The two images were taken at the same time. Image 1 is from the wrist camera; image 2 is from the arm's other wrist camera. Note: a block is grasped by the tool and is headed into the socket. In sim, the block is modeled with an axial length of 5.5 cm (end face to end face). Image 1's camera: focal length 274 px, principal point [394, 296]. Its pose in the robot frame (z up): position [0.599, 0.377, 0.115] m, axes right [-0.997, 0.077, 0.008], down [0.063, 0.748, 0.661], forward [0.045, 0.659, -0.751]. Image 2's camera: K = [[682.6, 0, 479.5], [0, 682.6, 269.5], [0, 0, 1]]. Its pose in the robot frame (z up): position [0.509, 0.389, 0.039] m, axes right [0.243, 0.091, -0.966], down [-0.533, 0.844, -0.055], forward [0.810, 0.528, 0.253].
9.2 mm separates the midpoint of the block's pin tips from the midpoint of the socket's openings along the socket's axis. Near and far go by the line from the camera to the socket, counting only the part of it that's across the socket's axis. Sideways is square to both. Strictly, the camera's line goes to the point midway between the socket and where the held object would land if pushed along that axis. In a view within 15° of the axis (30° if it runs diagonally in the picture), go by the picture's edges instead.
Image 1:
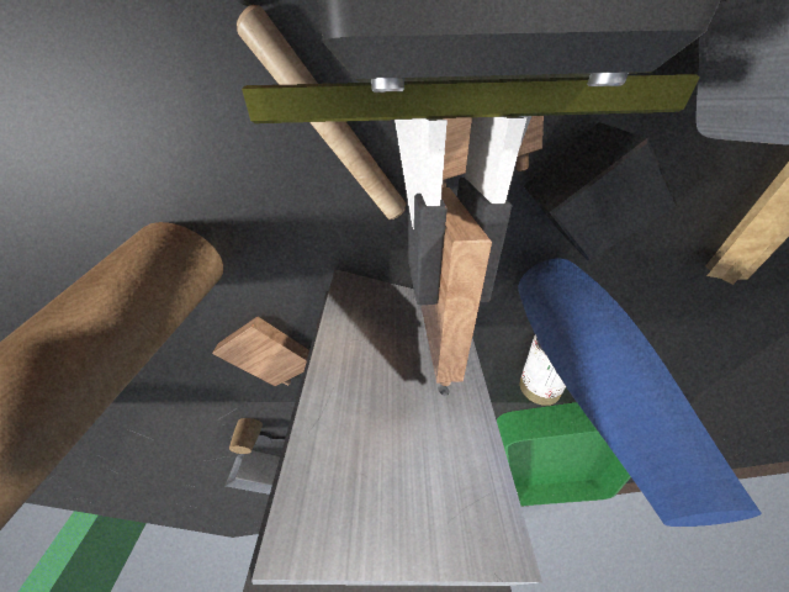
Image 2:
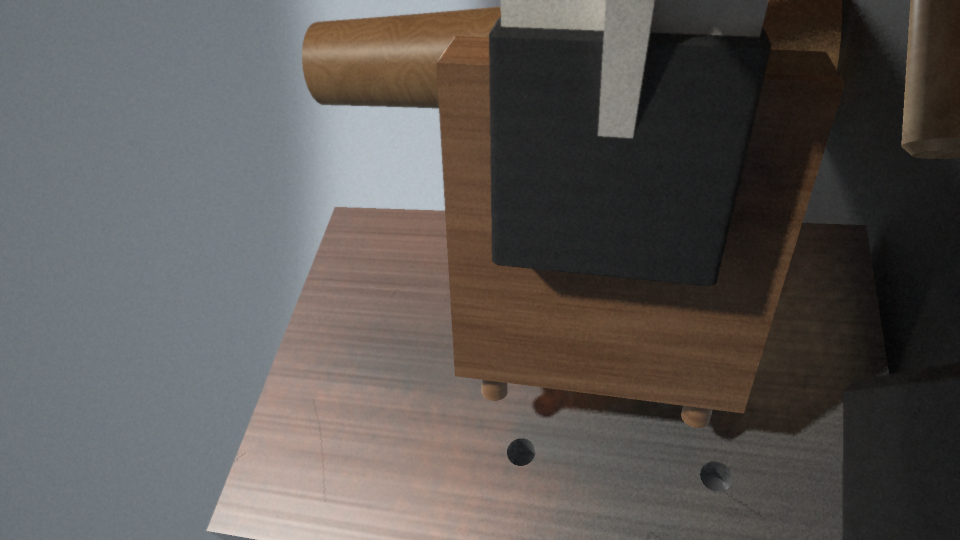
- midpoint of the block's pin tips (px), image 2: [592, 406]
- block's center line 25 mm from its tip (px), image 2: [606, 279]
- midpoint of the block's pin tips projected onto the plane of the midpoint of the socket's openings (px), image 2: [594, 429]

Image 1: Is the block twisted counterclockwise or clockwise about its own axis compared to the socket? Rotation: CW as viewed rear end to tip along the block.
counterclockwise

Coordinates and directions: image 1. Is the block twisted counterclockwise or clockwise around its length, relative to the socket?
counterclockwise
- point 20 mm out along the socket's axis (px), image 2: [612, 413]

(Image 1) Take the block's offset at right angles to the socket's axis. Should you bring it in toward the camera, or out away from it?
Out away from it

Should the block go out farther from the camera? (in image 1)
Yes
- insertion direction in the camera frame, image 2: [0.18, 0.57, 0.80]
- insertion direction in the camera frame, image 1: [-0.31, 0.71, 0.63]
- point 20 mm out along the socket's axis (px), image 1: [460, 326]
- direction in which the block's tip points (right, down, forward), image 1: [0.02, 0.80, 0.59]
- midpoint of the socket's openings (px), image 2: [615, 463]
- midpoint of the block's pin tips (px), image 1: [436, 348]

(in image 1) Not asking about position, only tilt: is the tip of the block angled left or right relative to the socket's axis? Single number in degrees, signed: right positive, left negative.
19

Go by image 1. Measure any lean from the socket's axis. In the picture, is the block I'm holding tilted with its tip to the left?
No
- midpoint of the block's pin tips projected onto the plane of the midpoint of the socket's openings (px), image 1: [427, 362]
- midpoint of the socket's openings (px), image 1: [438, 356]
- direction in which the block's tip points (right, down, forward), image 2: [0.02, 0.80, 0.59]
